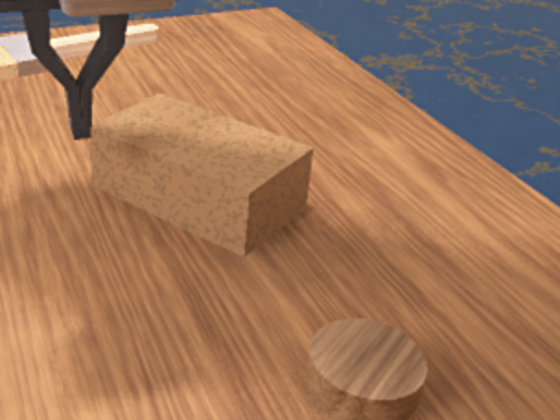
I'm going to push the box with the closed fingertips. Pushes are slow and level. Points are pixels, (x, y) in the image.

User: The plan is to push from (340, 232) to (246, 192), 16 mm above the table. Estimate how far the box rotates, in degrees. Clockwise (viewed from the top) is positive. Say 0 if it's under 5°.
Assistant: 0

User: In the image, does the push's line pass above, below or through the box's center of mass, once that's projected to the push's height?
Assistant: Through it

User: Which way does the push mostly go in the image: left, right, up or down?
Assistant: left
